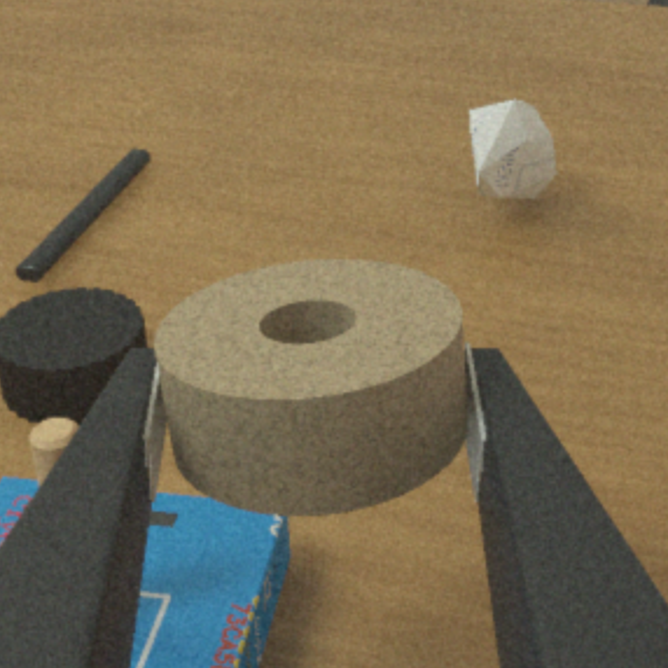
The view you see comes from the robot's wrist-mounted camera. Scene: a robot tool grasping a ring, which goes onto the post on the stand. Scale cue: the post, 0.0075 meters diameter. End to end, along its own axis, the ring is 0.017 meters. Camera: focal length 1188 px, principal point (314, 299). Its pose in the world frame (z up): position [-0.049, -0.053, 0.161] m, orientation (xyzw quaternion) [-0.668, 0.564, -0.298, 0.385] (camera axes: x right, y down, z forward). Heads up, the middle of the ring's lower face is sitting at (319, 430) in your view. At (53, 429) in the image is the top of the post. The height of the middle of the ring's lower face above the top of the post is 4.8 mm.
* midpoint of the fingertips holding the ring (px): (314, 372)
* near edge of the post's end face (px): (53, 440)
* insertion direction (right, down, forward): [0.04, 0.85, 0.53]
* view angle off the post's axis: 54 degrees
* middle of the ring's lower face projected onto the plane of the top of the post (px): (321, 456)
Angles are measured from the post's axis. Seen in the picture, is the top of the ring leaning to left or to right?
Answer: left
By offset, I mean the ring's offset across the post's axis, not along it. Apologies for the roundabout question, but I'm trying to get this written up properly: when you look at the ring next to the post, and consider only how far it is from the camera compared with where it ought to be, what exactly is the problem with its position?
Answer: It's too close to the camera
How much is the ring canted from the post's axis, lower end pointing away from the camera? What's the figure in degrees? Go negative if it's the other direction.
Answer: -7
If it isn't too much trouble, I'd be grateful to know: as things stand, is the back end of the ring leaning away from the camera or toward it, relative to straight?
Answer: Away
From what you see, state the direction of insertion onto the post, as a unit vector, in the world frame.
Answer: [0.00, 0.00, -1.00]
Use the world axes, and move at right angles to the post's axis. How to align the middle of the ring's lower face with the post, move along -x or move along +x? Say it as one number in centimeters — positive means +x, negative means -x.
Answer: 0.05
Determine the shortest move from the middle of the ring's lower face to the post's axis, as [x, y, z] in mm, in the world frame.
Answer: [0.5, 41.0, 0.0]
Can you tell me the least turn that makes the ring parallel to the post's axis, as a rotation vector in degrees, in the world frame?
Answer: [5, -6, 0]
